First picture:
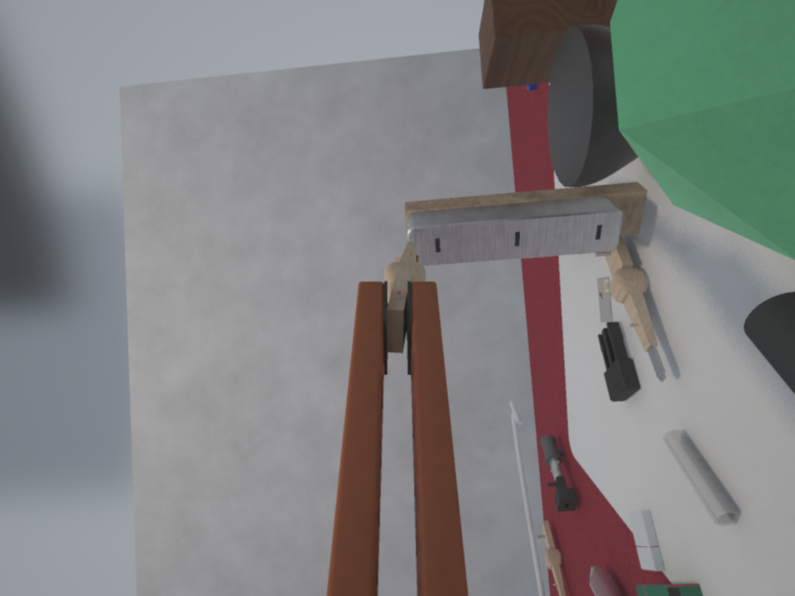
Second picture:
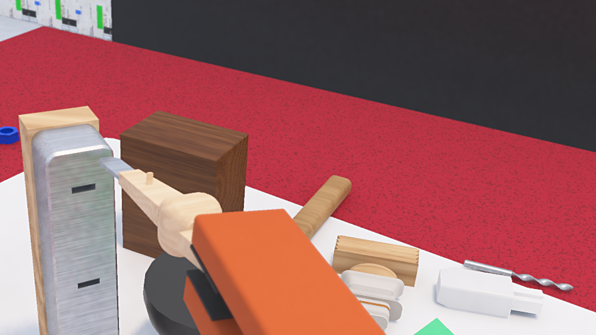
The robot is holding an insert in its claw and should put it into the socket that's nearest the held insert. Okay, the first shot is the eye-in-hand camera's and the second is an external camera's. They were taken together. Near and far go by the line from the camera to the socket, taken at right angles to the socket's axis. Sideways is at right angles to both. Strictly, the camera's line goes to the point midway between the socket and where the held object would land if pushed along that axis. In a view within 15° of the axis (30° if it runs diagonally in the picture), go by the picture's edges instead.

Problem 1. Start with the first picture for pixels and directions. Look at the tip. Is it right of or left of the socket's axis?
Left
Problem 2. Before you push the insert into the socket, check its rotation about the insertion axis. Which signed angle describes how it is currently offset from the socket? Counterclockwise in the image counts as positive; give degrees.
-6°
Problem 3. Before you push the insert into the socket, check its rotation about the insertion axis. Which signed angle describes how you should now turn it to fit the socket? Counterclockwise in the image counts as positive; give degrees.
+6°
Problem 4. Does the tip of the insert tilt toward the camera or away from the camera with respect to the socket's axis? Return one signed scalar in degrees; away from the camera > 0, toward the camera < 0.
+7
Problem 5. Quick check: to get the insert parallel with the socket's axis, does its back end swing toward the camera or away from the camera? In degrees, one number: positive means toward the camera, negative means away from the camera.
-7
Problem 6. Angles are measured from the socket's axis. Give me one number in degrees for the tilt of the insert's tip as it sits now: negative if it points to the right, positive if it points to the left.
-4°
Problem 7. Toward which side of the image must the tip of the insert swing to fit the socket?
Left
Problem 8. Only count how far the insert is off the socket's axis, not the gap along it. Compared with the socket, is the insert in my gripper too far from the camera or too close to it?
It's too close to the camera.
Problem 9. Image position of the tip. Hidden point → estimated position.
(414, 236)
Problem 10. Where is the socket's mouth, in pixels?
(437, 245)
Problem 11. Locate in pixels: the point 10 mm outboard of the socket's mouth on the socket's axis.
(439, 255)
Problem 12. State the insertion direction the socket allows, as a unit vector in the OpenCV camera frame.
[0.01, -0.55, 0.84]
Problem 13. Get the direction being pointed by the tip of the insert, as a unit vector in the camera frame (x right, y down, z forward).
[0.10, -0.46, 0.88]
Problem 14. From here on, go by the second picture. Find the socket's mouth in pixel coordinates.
(83, 188)
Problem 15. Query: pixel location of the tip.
(105, 158)
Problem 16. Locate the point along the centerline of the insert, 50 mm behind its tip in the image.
(184, 220)
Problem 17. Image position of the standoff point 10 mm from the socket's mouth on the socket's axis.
(93, 203)
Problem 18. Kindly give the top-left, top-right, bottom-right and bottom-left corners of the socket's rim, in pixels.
(71, 187), (95, 183), (95, 189), (71, 193)
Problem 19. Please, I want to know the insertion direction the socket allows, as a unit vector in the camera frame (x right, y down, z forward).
[-0.52, -0.44, 0.73]
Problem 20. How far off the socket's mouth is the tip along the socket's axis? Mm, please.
1.9 mm
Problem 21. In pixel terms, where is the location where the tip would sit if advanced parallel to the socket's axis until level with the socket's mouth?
(103, 155)
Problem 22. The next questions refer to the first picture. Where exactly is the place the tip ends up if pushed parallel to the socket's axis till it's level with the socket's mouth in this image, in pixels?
(414, 234)
